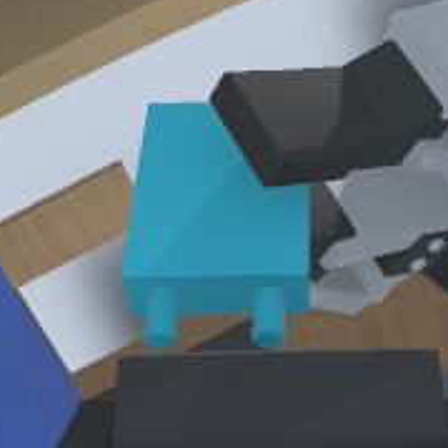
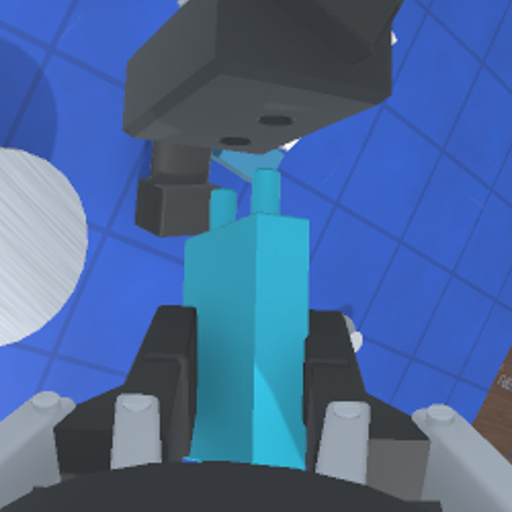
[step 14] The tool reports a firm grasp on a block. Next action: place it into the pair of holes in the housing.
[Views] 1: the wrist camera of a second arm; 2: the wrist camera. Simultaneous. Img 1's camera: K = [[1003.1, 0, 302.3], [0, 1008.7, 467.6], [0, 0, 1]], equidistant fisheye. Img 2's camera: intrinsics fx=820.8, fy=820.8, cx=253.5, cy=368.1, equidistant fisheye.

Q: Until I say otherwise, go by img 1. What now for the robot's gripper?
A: Tilt the block's back end 3 degrees left, pivoting on its tip. Turn it 2 degrees counterclockwise, as seen from its back end. Shift the block 4.8 mm right. Then guide it straight in.

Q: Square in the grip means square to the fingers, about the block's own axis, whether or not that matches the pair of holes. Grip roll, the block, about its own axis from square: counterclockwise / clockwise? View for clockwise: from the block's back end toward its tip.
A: clockwise

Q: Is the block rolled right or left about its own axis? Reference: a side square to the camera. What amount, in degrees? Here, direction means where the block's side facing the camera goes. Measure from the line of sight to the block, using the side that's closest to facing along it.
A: 7 degrees left

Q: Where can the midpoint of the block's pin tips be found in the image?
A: (213, 341)

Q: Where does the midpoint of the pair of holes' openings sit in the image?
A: (242, 386)

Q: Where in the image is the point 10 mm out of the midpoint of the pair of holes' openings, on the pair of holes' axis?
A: (241, 338)

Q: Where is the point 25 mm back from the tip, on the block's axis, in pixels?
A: (221, 234)

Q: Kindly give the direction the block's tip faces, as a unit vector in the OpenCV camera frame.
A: [0.00, 0.86, -0.50]

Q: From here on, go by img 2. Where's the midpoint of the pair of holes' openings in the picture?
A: (254, 131)

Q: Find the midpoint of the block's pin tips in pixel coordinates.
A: (243, 181)

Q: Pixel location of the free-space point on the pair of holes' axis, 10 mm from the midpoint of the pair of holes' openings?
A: (253, 179)

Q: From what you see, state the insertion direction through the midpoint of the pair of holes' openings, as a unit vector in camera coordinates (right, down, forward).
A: [0.03, -1.00, -0.02]

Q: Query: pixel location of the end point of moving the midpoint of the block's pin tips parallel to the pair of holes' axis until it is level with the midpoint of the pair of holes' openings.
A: (245, 136)

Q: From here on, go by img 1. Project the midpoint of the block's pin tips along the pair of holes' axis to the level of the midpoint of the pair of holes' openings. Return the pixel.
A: (213, 387)
